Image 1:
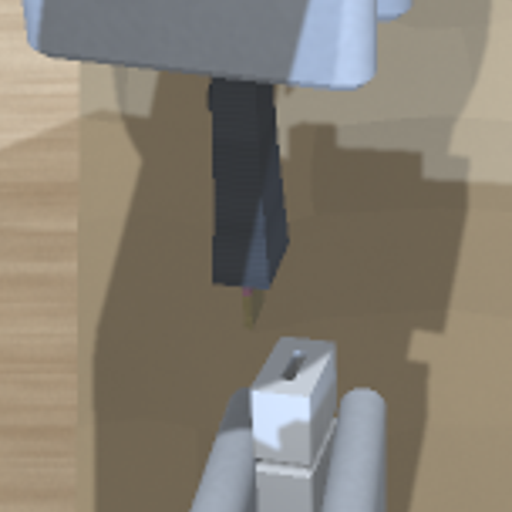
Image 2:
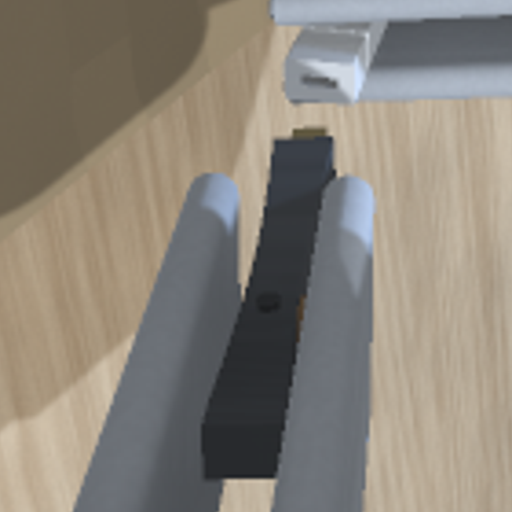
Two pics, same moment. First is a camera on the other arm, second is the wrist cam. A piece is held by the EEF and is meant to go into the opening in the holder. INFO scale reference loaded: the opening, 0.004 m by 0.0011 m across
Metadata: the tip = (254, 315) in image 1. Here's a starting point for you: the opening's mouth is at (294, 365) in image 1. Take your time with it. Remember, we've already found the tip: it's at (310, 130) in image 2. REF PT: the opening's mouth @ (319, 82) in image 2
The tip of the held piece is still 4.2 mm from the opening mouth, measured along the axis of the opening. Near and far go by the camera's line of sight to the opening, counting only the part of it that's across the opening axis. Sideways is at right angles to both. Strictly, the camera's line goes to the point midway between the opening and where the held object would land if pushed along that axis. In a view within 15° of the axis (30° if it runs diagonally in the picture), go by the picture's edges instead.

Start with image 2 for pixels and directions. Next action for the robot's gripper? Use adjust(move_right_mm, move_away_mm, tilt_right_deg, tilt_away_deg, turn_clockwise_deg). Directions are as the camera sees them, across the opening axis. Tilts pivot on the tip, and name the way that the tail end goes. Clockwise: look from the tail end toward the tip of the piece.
adjust(-1.2, -2.9, -7, 6, 3)
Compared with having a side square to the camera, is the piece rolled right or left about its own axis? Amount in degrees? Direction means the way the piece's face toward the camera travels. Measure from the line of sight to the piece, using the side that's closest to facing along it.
Unclear from this view: probably between 19.0 deg left and 11.0 deg right. I'd look again from closer, or from another side.
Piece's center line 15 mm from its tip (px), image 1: (246, 152)
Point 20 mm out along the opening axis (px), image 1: (287, 131)
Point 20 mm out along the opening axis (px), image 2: (264, 198)
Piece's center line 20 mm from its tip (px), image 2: (285, 252)
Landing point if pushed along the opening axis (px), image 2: (320, 108)
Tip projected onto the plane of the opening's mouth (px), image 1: (256, 361)
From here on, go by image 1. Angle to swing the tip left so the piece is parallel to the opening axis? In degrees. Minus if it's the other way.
0.4
